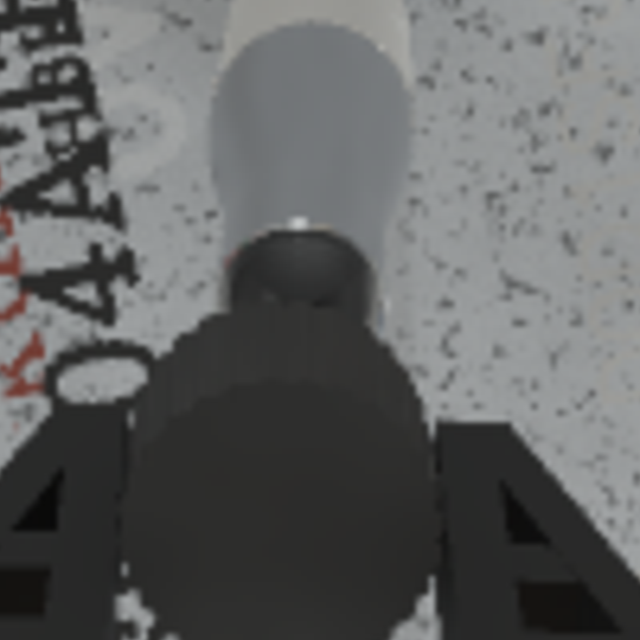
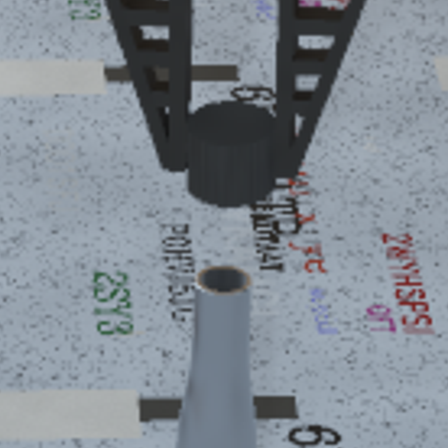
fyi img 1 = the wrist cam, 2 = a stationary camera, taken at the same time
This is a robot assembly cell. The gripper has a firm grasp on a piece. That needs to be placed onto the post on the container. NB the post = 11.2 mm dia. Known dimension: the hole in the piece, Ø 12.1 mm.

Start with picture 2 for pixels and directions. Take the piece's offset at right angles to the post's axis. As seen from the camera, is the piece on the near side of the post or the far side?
far
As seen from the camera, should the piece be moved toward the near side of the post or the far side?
near
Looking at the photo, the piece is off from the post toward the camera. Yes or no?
No
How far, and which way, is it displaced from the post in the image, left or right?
1 mm right
